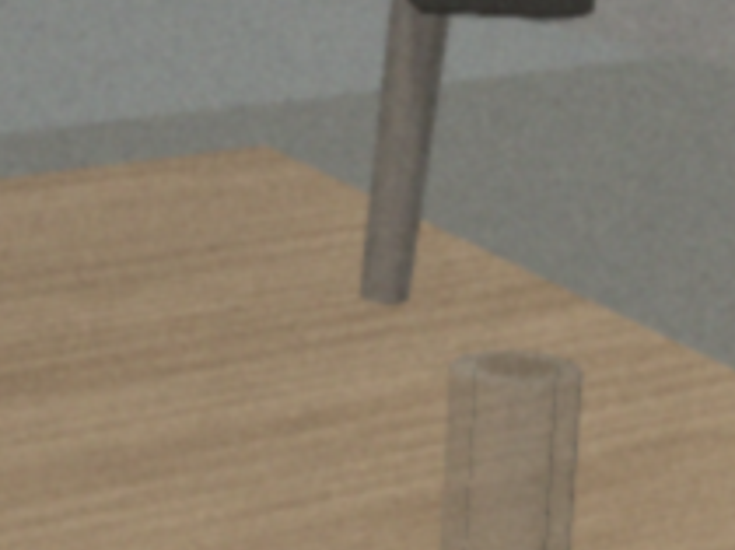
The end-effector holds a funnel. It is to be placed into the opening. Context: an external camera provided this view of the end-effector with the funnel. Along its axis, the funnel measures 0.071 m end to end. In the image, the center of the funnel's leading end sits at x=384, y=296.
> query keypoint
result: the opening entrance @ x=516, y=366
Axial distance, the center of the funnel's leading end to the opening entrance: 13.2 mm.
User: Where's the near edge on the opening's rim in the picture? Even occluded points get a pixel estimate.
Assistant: x=517, y=377

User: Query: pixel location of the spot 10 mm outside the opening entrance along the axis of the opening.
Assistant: x=521, y=280

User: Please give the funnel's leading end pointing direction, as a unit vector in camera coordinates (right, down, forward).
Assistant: [-0.16, 0.96, 0.23]

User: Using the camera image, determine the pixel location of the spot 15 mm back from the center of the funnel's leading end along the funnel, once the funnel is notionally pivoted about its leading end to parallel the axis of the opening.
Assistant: x=391, y=153

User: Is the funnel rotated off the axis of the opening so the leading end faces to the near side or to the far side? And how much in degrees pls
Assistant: 4° to the far side

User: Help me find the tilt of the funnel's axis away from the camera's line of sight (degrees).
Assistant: 72

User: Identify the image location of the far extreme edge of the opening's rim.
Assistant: x=516, y=355

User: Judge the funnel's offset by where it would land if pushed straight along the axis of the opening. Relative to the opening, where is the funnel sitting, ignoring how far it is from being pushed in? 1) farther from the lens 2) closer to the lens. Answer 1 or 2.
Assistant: 2

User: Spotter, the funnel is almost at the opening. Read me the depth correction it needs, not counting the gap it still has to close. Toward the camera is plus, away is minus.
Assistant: -23.6 mm

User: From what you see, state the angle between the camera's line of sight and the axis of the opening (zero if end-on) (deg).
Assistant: 75

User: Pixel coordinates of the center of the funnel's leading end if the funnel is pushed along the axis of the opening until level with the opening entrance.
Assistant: x=377, y=419
